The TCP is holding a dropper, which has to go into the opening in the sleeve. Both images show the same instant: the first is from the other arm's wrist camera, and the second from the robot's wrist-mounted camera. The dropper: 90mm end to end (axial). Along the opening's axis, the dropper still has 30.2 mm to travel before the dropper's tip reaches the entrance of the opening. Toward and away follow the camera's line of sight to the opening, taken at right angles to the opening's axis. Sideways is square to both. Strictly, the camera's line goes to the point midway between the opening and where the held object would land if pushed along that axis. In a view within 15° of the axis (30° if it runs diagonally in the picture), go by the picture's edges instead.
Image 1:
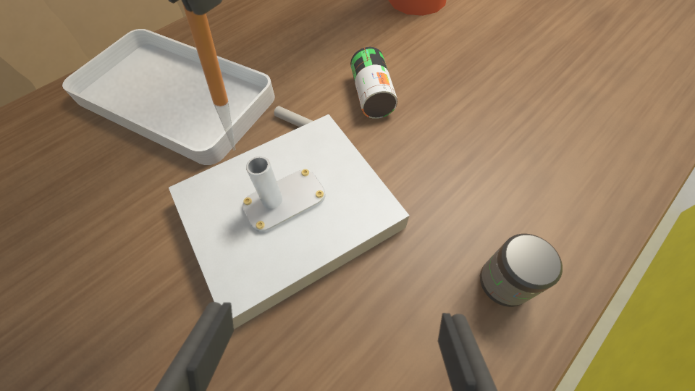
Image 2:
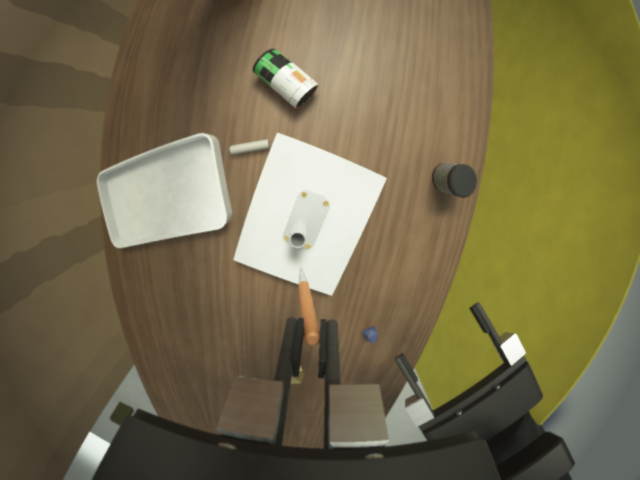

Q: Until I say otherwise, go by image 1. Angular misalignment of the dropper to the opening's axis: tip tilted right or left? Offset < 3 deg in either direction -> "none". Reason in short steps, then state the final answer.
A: Tip at (234, 149)
50 mm back along its center line: (212, 72)
If it were straight, that would be at (197, 72)
The difference has a component of 14.1 px right
At about 2.52 px/mm, that's 14.1 / 2.52 = 5.6 mm
Its rear end leans asin(5.6 / 50) = 6° that way, so its tip points left
So: Left

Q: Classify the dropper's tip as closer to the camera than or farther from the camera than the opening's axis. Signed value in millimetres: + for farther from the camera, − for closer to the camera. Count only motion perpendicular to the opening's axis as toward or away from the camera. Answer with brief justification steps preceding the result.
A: Image 1: tip at (234, 149), opening at (257, 165)
Image 2: tip at (300, 266), opening at (297, 239)
Let g be the gap along the axis, d the offset away from image 1's camera, and s the offset to the right in image 1
s ≈ -8.5 mm
In image 1 it looks 12.2 mm out along the axis: 0.63 g + 0.78 d + 0.02 s = 12.2
In image 2 it looks 5.9 mm across the axis (right is positive): -0.97 d + 0.26 s = 5.9
Solving: g = 30.0 mm, d = -8.4 mm
So: -8.4

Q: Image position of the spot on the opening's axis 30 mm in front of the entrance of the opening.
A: (244, 133)

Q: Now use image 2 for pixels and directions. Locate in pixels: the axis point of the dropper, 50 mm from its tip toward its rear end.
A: (305, 297)

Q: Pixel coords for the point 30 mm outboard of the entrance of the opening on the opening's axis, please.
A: (295, 252)

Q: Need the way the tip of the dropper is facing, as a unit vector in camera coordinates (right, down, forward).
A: [-0.13, -0.23, 0.97]

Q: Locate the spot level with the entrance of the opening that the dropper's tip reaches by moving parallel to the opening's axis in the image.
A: (302, 252)

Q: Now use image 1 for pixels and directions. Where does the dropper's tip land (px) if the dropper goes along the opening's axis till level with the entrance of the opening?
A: (249, 180)

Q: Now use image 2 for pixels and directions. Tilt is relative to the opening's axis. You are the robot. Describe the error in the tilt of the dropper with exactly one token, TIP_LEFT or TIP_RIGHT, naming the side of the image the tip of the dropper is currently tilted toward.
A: TIP_LEFT

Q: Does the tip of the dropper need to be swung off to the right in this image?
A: Yes.

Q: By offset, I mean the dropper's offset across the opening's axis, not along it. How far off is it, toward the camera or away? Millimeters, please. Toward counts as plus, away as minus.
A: -10.6 mm

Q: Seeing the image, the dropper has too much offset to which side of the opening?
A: The right

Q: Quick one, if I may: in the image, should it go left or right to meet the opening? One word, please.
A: left
